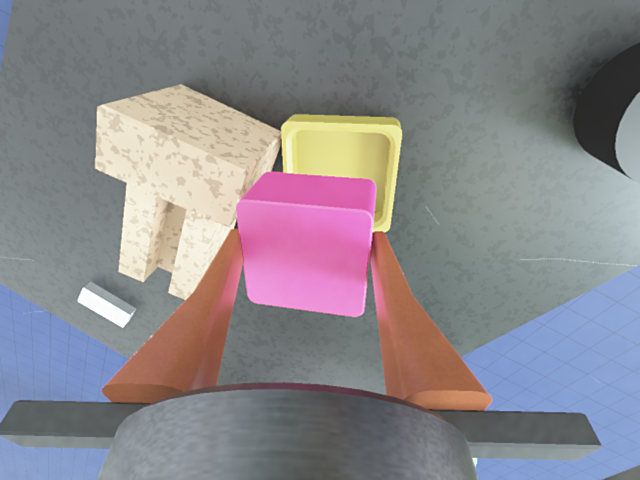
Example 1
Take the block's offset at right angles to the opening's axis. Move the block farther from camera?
No
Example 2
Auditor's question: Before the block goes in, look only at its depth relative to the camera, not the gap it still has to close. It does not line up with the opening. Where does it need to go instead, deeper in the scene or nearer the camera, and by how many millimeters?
Nearer the camera, 1.2 mm
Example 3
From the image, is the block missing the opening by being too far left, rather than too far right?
Yes
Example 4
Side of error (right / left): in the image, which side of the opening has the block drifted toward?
Left
